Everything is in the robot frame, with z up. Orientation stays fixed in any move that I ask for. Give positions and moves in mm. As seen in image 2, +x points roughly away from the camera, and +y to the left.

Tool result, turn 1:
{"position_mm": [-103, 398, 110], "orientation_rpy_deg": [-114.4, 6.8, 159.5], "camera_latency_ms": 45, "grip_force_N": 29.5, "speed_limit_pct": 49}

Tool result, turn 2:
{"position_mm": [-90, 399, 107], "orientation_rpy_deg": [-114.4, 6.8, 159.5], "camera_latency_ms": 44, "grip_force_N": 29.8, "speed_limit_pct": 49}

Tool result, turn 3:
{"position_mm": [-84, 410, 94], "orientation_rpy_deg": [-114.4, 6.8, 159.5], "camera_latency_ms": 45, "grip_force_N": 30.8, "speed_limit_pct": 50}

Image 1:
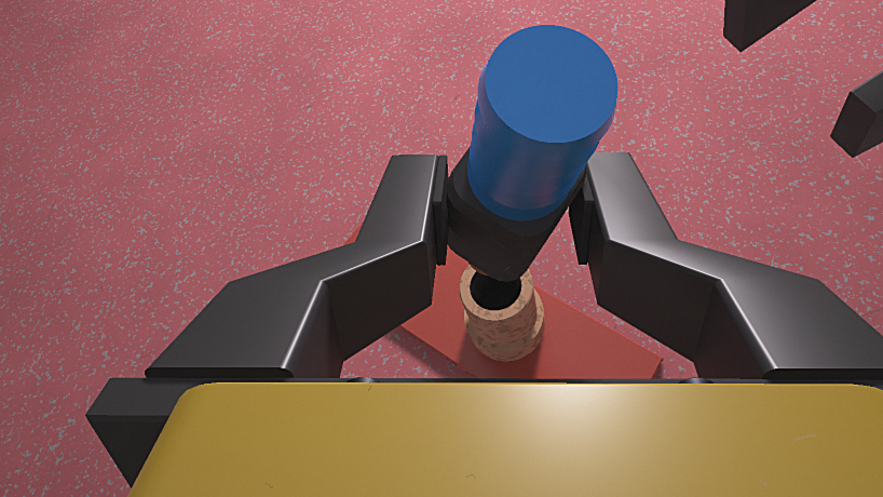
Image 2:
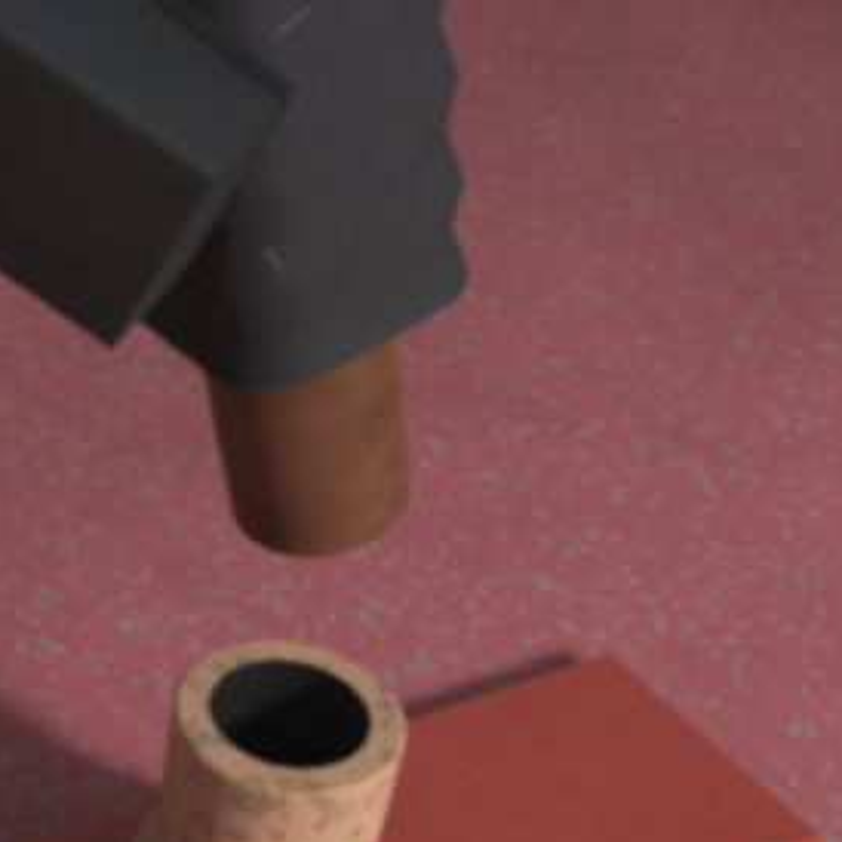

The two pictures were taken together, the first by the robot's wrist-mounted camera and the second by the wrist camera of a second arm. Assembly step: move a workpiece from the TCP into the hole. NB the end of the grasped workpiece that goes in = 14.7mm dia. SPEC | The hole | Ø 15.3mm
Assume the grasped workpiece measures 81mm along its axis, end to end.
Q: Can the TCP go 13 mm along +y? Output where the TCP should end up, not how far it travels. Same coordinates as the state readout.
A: [-84, 423, 94]
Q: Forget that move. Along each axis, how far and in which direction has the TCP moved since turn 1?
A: [19, 12, -16]
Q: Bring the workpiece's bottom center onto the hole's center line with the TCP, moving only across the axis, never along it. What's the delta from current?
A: [2, -1, 0]
